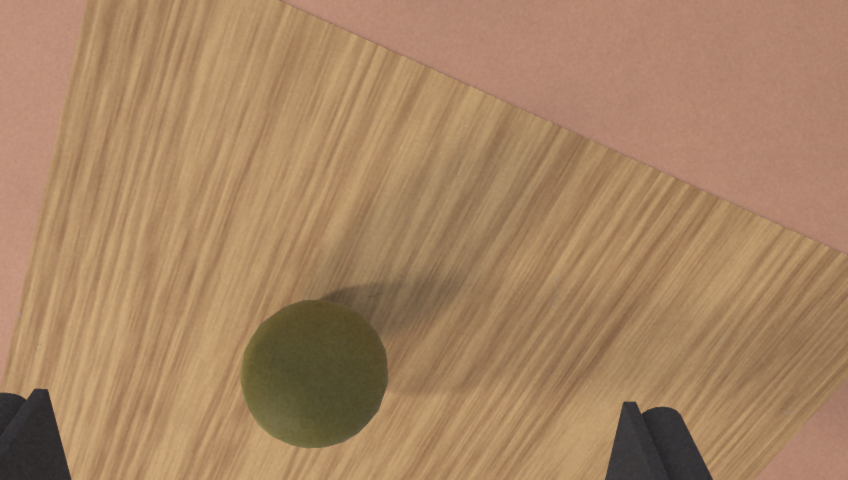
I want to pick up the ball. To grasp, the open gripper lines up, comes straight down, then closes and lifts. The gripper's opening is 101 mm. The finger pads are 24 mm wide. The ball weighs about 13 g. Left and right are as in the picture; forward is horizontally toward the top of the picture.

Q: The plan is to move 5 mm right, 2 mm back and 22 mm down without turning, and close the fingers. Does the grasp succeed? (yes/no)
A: no
